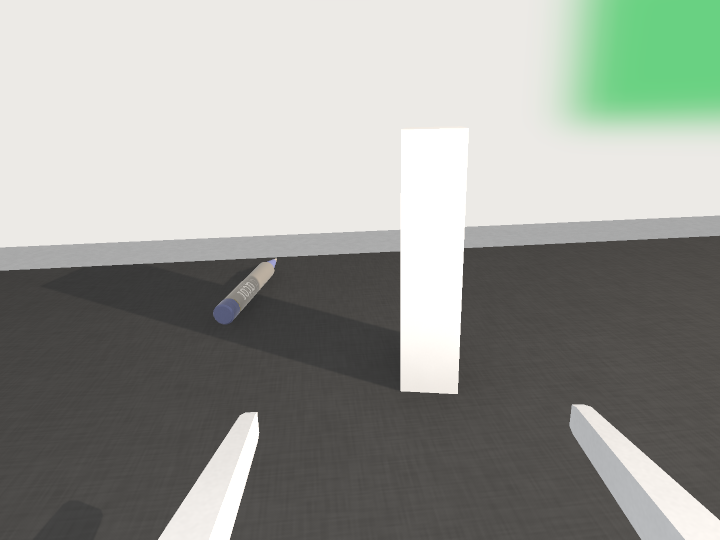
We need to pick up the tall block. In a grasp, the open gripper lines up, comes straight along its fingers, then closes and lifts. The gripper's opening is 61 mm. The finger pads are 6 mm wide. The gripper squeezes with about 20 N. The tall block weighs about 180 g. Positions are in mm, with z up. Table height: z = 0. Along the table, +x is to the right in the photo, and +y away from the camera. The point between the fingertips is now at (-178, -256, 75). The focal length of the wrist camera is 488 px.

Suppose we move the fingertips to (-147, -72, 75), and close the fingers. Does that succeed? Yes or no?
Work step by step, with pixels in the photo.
Open fingertips: (381, 224) and (490, 221)
Their height above the table: 75 mm
Way in: clear.
The fingers overlap it by 54 mm from their tips.
Width at the pads: 28 mm
Once gripped, the pads press on it head-on.
Weight: about 180 g
Center of mass: (431, 256)
The pads can hold that.
Answer: Yes

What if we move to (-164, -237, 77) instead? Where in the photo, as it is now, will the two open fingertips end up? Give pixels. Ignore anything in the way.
(336, 363) and (599, 356)

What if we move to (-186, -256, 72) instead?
(218, 436) and (528, 428)

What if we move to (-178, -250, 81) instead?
(261, 377) and (561, 370)

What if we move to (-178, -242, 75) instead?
(270, 385) and (544, 378)

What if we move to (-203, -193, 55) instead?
(225, 363) and (409, 359)

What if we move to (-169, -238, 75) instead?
(312, 374) and (576, 368)

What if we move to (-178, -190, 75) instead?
(298, 302) and (486, 297)

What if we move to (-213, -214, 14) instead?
(191, 511) and (385, 506)
